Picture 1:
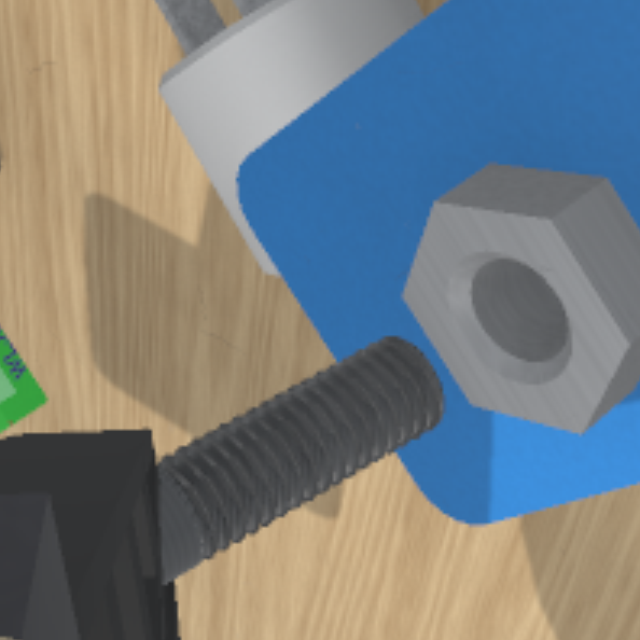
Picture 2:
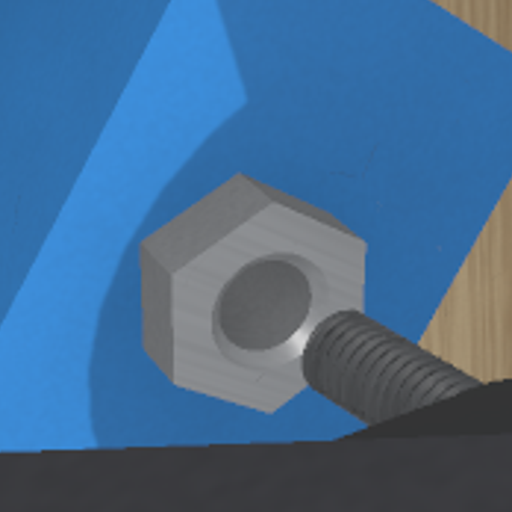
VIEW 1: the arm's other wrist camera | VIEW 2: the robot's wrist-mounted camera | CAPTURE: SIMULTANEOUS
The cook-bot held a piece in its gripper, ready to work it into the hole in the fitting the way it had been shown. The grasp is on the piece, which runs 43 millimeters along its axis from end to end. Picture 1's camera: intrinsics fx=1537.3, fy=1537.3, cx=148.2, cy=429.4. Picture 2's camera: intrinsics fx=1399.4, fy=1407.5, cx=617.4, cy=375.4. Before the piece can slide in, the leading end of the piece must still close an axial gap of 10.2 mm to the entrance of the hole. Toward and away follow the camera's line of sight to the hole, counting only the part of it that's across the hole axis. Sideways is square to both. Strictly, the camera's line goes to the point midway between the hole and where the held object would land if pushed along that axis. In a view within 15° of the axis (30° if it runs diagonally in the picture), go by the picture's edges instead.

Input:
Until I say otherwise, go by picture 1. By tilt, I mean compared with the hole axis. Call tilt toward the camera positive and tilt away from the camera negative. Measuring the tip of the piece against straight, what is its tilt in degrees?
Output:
+5°
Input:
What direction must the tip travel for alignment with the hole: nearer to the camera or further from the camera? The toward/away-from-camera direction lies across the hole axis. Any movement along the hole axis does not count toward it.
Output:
Nearer
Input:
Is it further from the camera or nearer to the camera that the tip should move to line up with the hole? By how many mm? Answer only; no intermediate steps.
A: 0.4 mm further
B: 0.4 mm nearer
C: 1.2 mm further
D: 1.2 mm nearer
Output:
D
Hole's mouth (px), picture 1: [508, 318]
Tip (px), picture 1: [410, 381]
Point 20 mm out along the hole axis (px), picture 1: [338, 451]
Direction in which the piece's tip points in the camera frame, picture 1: [0.81, -0.43, 0.39]
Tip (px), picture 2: [337, 351]
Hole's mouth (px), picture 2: [272, 312]
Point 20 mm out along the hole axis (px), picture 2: [381, 416]
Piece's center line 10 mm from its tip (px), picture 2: [410, 396]
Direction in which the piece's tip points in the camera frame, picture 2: [-0.72, -0.38, 0.58]
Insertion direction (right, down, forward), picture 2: [-0.61, -0.45, 0.66]
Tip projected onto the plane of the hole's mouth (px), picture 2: [284, 301]
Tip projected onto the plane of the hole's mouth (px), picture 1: [493, 317]
